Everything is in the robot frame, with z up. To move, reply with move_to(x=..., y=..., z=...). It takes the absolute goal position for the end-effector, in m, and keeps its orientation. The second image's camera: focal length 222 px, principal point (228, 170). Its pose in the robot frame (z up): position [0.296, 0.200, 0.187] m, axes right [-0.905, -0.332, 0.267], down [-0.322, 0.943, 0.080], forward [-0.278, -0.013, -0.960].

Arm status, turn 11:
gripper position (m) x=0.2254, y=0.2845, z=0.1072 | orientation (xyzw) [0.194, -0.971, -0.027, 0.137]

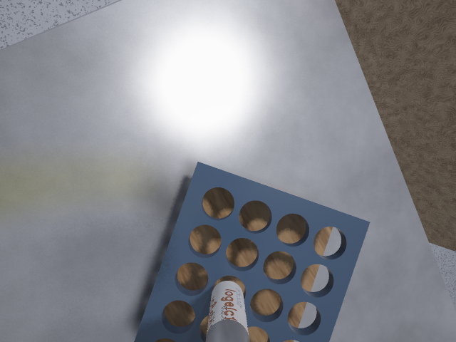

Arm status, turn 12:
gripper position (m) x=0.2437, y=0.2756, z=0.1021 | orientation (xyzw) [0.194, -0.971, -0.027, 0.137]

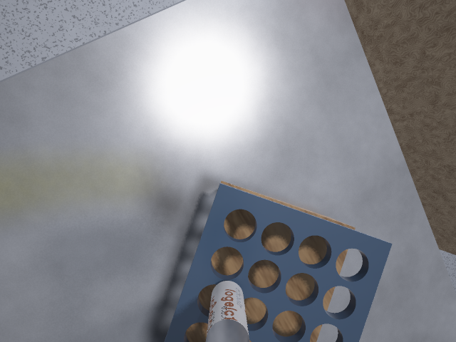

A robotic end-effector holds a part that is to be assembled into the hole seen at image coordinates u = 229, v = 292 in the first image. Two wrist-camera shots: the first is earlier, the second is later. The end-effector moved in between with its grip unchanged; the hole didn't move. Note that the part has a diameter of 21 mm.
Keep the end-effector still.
move_to(x=0.2437, y=0.2756, z=0.1021)

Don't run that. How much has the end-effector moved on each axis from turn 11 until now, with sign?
x=0.0183, y=-0.0089, z=-0.0051
